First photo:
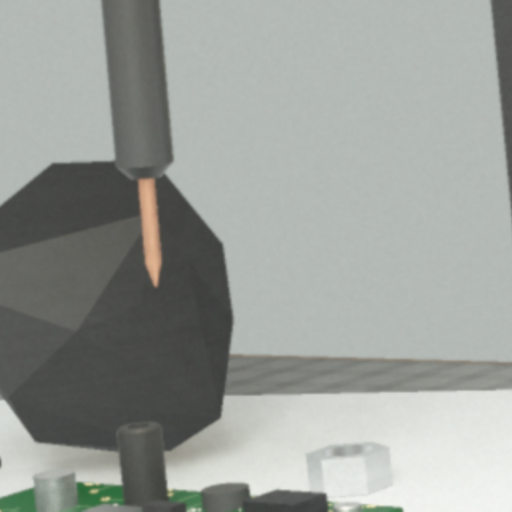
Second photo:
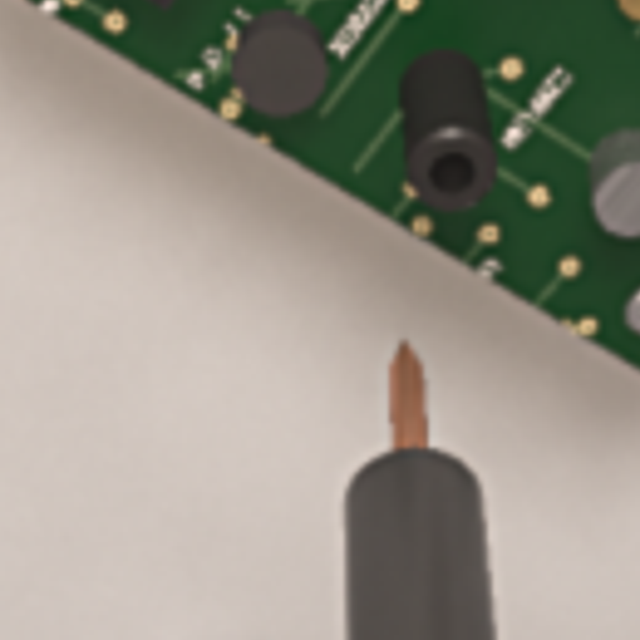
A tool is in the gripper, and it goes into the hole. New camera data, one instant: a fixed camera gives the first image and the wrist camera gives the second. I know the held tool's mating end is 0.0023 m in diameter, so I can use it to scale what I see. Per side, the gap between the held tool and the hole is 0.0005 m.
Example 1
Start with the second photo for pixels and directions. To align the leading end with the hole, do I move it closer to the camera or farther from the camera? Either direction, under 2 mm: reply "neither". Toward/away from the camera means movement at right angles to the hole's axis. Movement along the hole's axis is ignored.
neither
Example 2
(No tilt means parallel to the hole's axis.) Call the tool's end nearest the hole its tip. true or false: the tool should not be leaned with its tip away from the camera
true
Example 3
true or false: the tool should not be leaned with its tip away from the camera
true
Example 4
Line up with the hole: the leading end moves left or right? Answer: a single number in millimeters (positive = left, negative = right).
-4.5
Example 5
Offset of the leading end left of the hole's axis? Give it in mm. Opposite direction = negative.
4.5
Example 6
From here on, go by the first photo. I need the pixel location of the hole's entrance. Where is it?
(138, 426)
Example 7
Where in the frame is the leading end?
(155, 285)
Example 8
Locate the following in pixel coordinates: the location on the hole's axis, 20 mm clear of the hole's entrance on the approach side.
(124, 288)
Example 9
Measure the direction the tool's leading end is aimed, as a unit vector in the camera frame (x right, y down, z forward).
[0.08, 0.99, 0.07]
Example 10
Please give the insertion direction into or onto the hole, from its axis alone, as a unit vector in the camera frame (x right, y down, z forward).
[0.10, 0.99, 0.04]
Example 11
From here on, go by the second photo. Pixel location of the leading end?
(404, 341)
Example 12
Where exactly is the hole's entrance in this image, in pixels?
(452, 173)
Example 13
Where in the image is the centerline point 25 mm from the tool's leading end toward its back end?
(418, 581)
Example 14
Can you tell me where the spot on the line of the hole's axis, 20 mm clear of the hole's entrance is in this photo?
(472, 333)
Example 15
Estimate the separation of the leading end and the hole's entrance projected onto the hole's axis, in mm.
19.9 mm
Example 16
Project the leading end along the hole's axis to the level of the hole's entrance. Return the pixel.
(389, 182)
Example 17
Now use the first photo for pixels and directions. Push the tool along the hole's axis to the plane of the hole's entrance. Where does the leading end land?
(169, 422)
